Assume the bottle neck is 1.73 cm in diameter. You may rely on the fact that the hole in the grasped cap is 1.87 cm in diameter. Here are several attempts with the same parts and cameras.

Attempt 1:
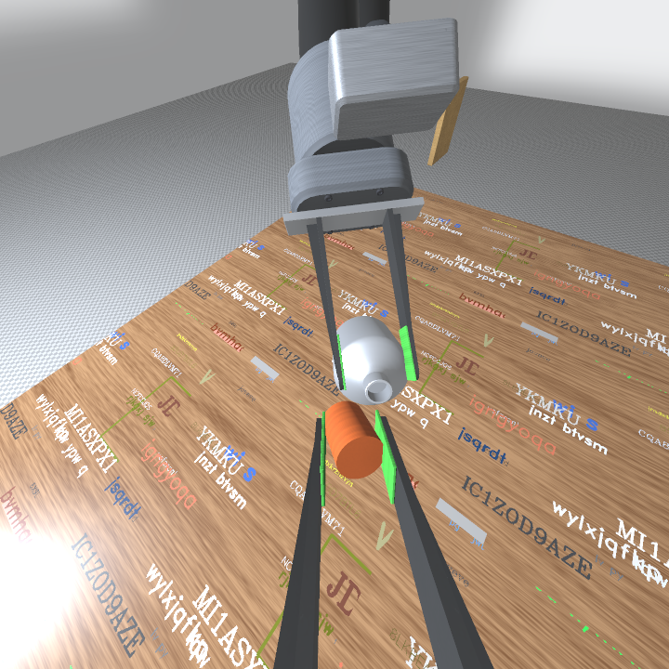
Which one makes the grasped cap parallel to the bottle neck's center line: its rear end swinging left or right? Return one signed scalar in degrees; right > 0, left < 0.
-13

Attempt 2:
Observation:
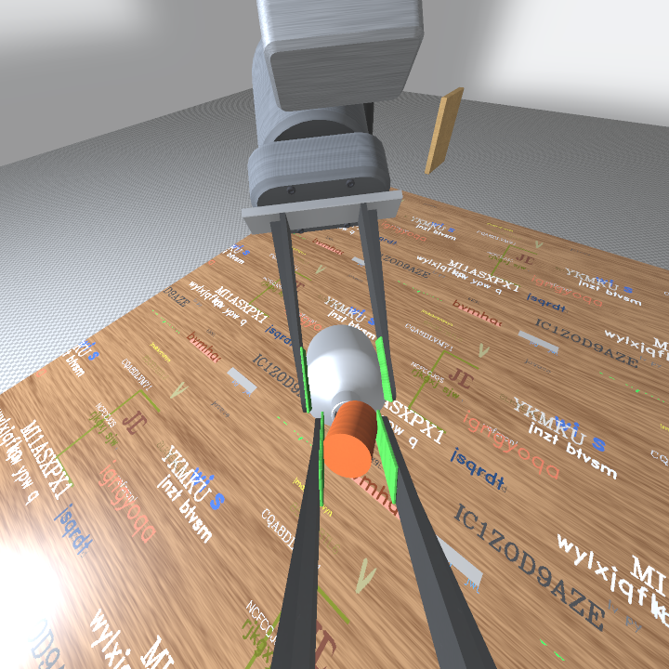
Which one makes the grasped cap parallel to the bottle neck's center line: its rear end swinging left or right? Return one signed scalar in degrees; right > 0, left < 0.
17
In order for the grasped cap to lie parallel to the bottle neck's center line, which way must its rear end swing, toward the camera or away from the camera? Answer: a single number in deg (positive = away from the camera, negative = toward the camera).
3

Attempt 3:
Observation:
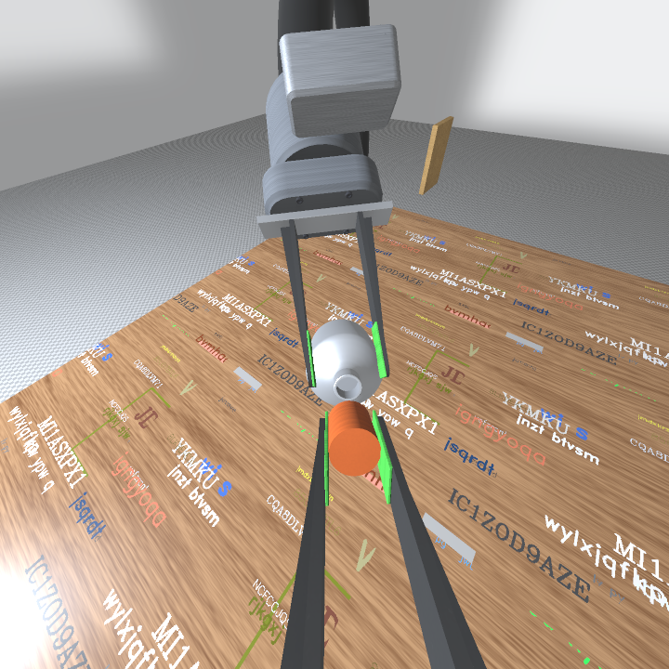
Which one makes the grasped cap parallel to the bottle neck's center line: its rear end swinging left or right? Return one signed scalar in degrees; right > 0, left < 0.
-1
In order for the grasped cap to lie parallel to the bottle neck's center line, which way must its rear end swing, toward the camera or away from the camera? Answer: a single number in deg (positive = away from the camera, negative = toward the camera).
4
